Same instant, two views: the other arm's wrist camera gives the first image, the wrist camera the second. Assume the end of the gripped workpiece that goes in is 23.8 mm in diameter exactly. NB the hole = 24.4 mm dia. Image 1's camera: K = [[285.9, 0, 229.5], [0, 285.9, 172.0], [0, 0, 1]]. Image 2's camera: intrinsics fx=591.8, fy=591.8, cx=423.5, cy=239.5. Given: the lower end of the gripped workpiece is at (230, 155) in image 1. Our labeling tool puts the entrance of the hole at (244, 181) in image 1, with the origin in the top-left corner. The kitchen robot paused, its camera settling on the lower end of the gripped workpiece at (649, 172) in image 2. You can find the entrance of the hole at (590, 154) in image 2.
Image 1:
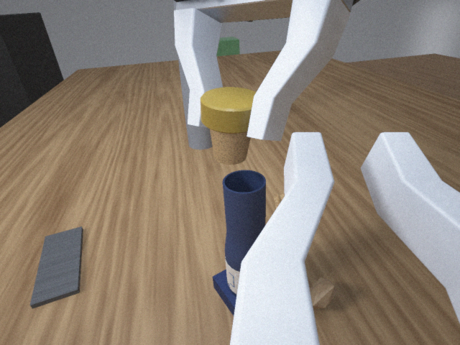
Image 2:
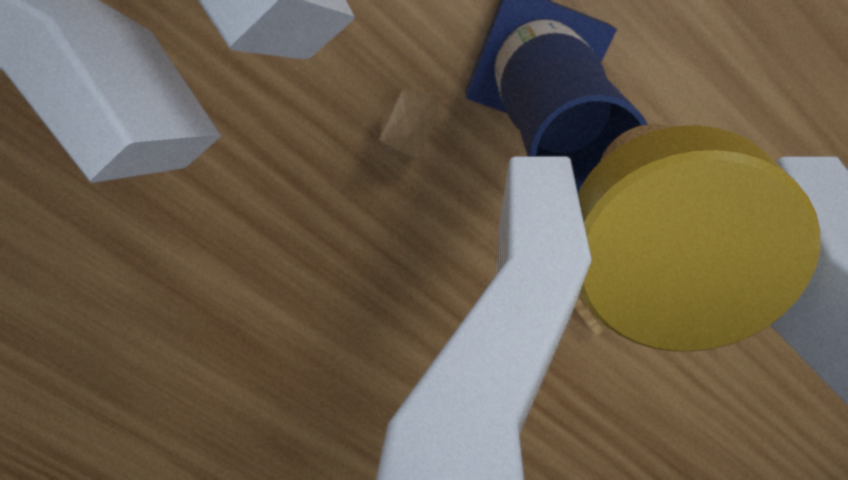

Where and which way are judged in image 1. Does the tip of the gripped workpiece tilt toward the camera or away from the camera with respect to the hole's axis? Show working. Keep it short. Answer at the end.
Tip at (230, 155)
30 mm back along its center line: (231, 108)
If it were straight, that would be at (227, 107)
The difference has a component of 1.3 px toward the camera
At about 0.6 px/mm, that's 1.3 / 0.6 = 2.2 mm
Its tail end leans asin(2.2 / 30) = 4° that way, so its tip points away from the camera
Final answer: Away

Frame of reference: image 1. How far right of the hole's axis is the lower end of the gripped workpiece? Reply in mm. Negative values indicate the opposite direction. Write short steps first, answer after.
Tip at (230, 155), hole at (244, 181)
Gap along the axis ≈ 16.7 mm
Pushed straight in, it lands at (231, 179)
Its miss has a component of 12.2 px left
Scale that way ≈ 1.6 px/mm
Offset = 12.2 / 1.6 = 7.6 mm
Final answer: -7.6

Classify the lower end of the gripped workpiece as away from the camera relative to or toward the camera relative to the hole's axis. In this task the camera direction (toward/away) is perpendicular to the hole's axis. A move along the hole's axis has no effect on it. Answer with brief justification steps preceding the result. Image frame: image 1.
Image 1: tip at (230, 155), hole at (244, 181)
Image 2: tip at (649, 172), hole at (590, 154)
Let g be the gap along the axis, d the offset away from image 1's camera, and s the offset to the right in image 1
s ≈ -7.6 mm
In image 1 it looks 15.5 mm out along the axis: 0.84 g + 0.54 d + 0.01 s = 15.5
In image 2 it looks 8.7 mm out along the axis: 0.4 g + 0.91 d + 0.07 s = 8.7
Solving: g = 16.8 mm, d = 2.8 mm
Final answer: Away
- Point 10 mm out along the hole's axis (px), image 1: (243, 167)
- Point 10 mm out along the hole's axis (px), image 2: (600, 171)
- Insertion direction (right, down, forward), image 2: [0.05, -0.47, 0.88]
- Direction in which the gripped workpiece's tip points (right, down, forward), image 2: [0.15, -0.46, 0.87]
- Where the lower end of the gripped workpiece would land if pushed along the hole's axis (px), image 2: (627, 144)

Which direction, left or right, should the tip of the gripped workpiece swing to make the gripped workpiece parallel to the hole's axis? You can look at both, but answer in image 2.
Left

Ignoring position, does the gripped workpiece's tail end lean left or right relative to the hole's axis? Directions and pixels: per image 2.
Left

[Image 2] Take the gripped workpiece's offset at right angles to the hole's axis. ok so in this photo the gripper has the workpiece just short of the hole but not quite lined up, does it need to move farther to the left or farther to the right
farther to the left
